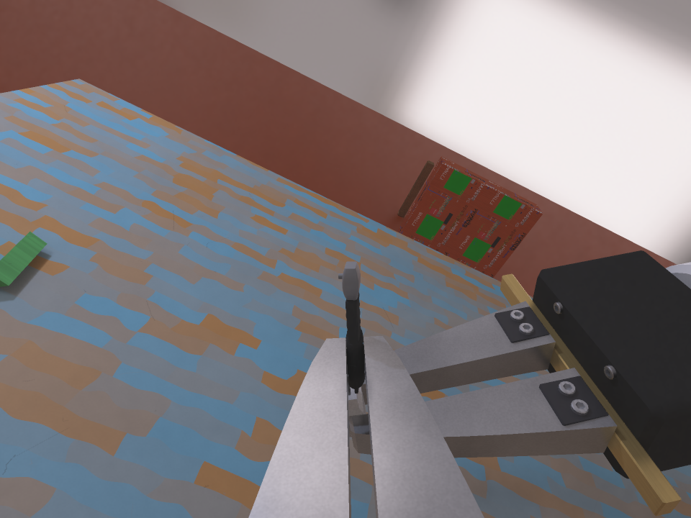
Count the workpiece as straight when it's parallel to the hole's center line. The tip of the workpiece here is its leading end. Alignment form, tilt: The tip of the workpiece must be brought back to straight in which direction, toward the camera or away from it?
The tip must be brought back 11° away from the camera.
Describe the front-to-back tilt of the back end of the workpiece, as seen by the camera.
Leaning away from the camera
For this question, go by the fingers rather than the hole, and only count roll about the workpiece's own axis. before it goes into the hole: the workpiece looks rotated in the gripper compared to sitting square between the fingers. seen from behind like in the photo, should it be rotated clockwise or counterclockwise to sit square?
counterclockwise
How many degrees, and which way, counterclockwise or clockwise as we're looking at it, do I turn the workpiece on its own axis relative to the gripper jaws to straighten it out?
8 degrees counterclockwise
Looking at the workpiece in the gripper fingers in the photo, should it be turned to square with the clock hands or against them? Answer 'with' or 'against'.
against
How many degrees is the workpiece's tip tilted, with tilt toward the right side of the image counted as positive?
-8°
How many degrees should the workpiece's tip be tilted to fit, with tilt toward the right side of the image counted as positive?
8°
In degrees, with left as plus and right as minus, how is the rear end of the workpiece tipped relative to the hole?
-8°
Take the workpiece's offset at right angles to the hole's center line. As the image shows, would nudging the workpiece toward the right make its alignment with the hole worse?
Yes
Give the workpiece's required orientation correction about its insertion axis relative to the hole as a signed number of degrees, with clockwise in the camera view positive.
-10°
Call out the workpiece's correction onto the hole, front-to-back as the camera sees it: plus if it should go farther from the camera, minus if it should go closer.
+3.4 mm
